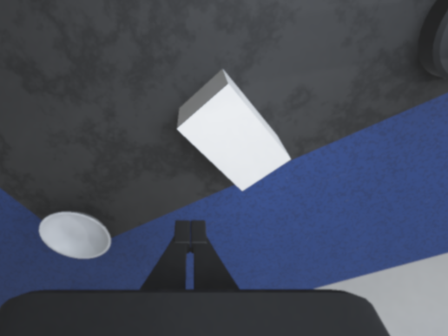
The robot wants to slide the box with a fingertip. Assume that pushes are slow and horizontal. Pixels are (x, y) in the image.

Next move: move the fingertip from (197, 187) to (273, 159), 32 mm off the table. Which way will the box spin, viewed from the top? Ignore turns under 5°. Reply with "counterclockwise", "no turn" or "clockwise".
counterclockwise
